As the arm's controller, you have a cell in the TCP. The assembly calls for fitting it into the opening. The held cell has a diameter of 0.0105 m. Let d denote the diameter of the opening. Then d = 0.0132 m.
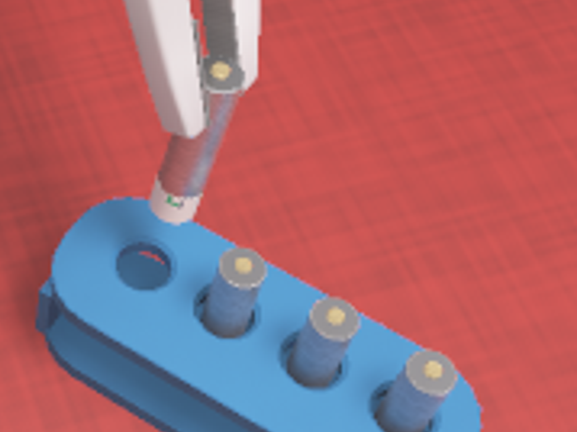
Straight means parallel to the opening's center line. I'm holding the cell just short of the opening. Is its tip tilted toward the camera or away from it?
Toward the camera.

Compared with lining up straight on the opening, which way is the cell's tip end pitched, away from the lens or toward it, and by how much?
Toward the lens, 4.0°

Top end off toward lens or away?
away

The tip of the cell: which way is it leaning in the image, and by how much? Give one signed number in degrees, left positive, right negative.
3.4°

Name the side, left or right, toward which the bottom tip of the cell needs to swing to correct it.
right

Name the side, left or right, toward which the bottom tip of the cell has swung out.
left

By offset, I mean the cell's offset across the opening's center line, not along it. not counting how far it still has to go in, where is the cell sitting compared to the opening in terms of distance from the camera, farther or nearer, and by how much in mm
farther, 3.2 mm

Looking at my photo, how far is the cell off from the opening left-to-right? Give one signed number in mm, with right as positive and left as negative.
+3.1 mm

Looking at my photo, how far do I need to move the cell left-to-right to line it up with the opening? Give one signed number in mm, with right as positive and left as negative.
-3.1 mm
